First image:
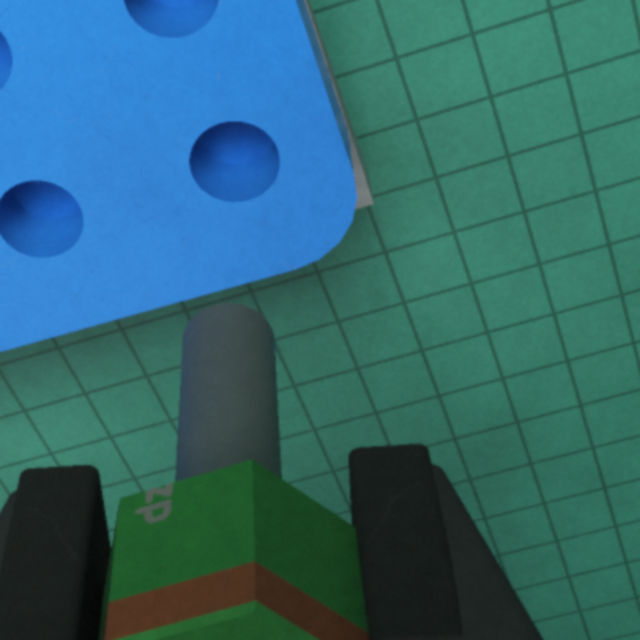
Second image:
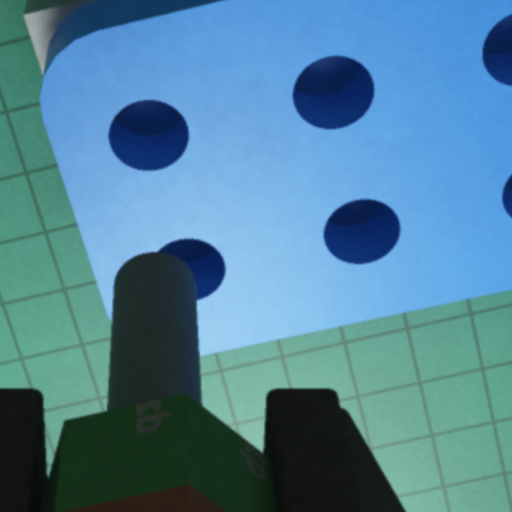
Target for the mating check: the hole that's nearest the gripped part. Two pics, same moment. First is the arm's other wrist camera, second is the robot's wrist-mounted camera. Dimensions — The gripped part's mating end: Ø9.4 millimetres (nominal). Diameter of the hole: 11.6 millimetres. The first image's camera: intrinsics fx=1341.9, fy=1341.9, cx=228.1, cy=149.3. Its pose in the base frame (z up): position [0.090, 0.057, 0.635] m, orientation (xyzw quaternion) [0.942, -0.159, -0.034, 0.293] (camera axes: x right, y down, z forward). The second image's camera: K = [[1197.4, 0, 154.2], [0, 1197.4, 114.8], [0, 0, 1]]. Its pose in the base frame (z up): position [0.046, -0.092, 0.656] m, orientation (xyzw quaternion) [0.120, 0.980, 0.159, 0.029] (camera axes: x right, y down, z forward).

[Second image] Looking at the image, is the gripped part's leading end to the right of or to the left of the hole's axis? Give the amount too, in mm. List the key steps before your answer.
Tip at (154, 286), hole at (148, 135)
Gap along the axis ≈ 38.6 mm
Pushed straight in, it lands at (149, 129)
Its miss has a component of 1.0 px to the right
Scale that way ≈ 7.0 px/mm
Offset = 1.0 / 7.0 = 0.1 mm
Answer: right, 0.1 mm
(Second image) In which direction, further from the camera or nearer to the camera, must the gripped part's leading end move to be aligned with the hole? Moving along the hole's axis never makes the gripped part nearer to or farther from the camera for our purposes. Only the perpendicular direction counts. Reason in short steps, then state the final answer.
The second image: tip at (154, 286), hole at (148, 135)
The first image: tip at (228, 341), hole at (234, 162)
Let g be the gap along the axis, d the offset away from the second image's camera, and s the offset to the right in the second image
s ≈ 0.1 mm
In the second image it looks 17.2 mm out along the axis: 0.47 g + 0.88 d = 17.2
In the first image it looks 18.3 mm out along the axis: 0.45 g - 0.89 d + 0.12 s = 18.3
Solving: g = 38.6 mm, d = -1.1 mm
Answer: further
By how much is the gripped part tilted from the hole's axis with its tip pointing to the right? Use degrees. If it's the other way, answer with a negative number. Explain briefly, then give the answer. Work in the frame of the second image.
Tip at (154, 286)
30 mm back along its center line: (154, 474)
If it were straight, that would be at (160, 476)
The difference has a component of 6.0 px to the left
At about 10.93 px/mm, that's 6.0 / 10.93 = 0.5 mm
Its rear end leans asin(0.5 / 30) = 1° that way, so its tip points to the right
Answer: 1
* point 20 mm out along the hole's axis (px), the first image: (231, 241)
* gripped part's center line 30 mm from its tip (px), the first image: (228, 552)
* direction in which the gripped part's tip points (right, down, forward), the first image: [0.00, -0.45, 0.90]
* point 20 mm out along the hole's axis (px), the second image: (151, 209)
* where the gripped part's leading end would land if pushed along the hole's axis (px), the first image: (234, 169)
